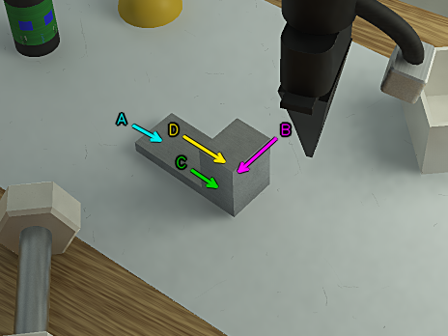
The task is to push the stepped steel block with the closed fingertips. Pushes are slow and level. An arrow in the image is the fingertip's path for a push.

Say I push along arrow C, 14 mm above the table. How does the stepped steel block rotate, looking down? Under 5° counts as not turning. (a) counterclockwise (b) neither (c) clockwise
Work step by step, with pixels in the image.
The push goes from (192, 170) to (216, 186).
In the image, it goes mostly right.
The center of mass is at (220, 163). Projected to the push's height, it's at (220, 168).
The push's line passes below the center of mass.
Pushing right, below the center of mass, turns it counterclockwise.
Answer: a
